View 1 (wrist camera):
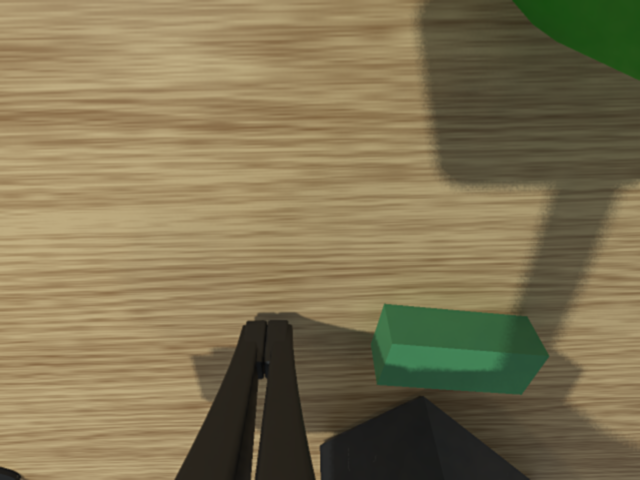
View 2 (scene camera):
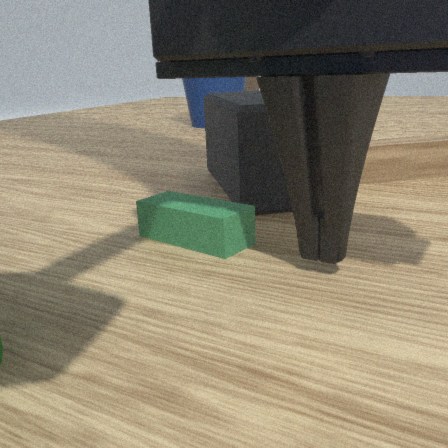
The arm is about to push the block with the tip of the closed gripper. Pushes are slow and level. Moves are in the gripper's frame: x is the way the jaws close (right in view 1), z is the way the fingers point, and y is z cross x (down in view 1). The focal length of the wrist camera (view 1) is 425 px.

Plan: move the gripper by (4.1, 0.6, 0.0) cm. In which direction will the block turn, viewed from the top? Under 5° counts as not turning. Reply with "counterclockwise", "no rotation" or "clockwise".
no rotation

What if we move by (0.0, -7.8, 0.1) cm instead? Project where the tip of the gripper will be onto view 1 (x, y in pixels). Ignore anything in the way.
(244, 71)

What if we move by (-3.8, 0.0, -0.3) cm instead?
(143, 336)

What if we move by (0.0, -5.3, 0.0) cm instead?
(254, 178)

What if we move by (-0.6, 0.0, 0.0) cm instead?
(250, 328)

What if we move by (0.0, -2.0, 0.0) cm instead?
(263, 280)

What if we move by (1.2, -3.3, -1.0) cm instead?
(306, 269)
